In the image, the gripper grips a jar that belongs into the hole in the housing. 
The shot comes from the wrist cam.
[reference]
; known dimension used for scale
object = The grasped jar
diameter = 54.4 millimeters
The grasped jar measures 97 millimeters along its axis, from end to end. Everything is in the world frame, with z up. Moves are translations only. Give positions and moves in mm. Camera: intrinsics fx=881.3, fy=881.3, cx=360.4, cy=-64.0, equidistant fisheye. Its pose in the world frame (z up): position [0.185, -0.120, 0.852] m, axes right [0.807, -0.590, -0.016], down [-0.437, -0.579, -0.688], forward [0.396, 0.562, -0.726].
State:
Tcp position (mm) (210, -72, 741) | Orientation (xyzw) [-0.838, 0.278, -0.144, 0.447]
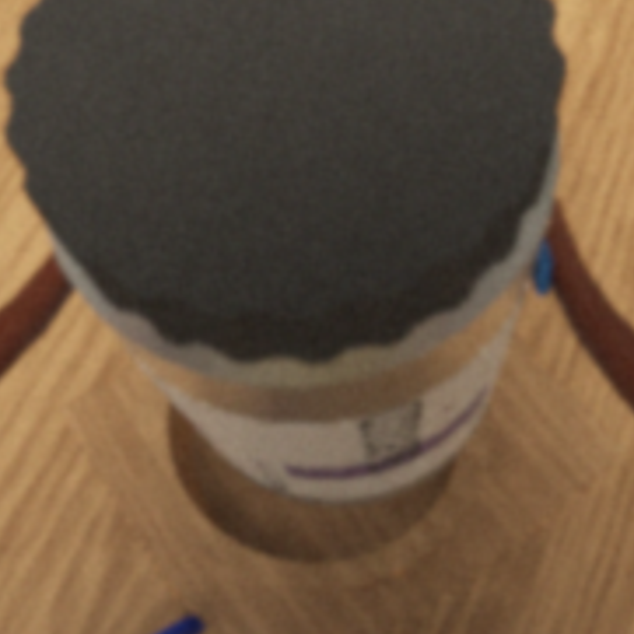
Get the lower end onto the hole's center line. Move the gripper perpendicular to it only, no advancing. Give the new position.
(201, -72, 741)
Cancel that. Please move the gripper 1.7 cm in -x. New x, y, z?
(193, -72, 741)
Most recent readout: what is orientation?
[-0.838, 0.278, -0.144, 0.447]
